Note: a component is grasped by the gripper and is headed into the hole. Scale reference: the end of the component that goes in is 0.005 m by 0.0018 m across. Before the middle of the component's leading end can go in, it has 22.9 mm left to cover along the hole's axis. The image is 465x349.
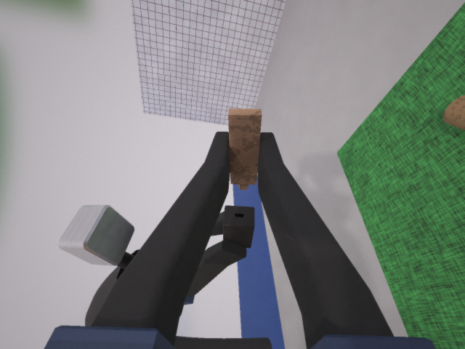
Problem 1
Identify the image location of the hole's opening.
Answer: (239, 215)

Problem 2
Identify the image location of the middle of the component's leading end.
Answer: (243, 189)

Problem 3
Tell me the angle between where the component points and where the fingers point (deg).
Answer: 90 degrees

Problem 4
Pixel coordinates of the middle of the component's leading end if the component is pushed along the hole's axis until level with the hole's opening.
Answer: (240, 217)

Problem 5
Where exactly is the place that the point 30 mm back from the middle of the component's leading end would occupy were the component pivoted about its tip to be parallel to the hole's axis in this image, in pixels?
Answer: (248, 134)

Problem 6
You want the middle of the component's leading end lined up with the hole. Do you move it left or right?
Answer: left

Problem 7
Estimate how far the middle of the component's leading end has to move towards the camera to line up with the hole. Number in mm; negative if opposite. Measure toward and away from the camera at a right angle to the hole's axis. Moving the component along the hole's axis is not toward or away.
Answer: -1

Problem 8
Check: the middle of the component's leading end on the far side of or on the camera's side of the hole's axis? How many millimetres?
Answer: camera's side, 1 mm

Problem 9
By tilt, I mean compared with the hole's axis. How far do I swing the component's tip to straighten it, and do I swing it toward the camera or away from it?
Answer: 2°, away from the camera

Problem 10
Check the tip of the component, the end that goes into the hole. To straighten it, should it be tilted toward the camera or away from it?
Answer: Away from it

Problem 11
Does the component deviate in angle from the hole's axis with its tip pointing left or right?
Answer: right

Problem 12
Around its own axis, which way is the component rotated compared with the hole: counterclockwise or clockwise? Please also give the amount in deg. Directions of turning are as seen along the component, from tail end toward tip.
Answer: Can't tell exactly from this view: probably between 9 degrees clockwise and 23 degrees counterclockwise. I'd look again from closer, or from another side.

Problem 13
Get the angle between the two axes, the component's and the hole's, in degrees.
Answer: 3 degrees
